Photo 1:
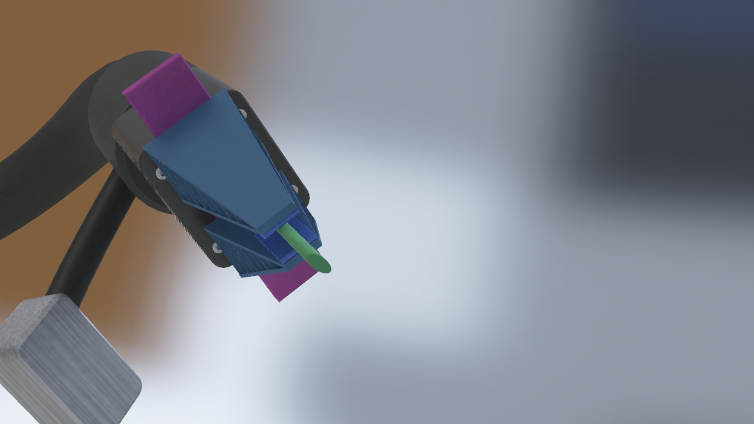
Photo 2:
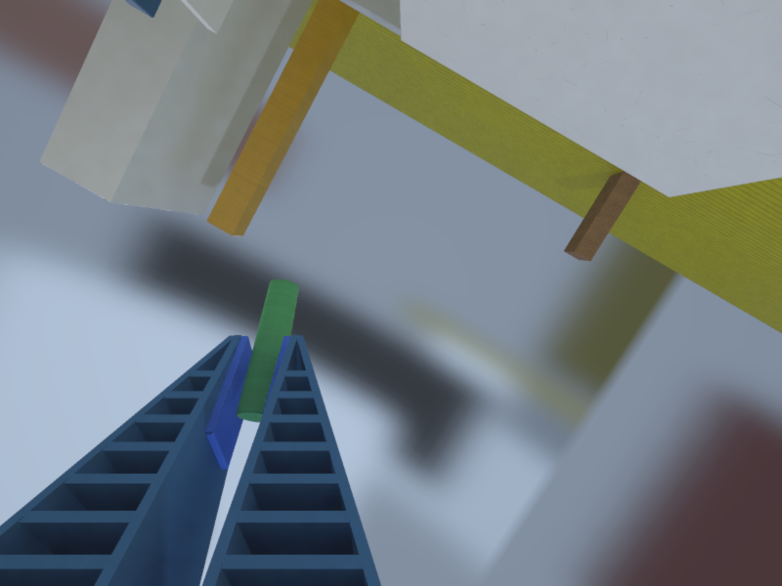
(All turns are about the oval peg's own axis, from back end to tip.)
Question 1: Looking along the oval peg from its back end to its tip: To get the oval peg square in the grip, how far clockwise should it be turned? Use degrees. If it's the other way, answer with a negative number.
-17.9
